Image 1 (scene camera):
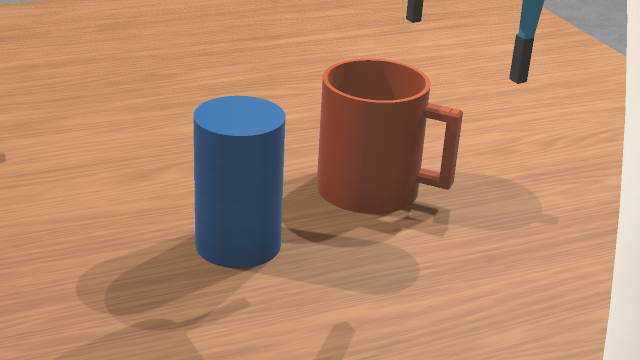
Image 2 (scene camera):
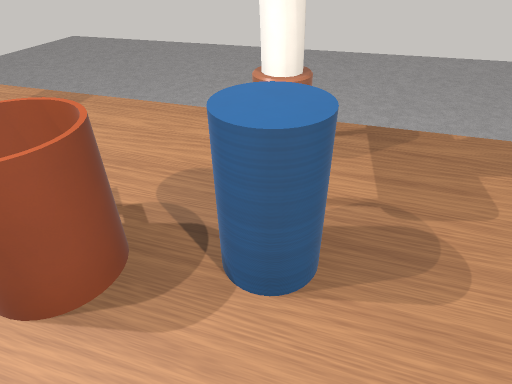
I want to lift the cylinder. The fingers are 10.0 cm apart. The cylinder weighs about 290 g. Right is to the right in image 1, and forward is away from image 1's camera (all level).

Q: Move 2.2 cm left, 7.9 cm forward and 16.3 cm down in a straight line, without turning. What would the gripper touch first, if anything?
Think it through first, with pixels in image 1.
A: Path of the gripper's tip: (462, 48) to (397, 202)
Height above the table: 17.1 cm to 0.9 cm
After 8.5 cm, a finger hits the mug at (385, 100).
Answer: The mug
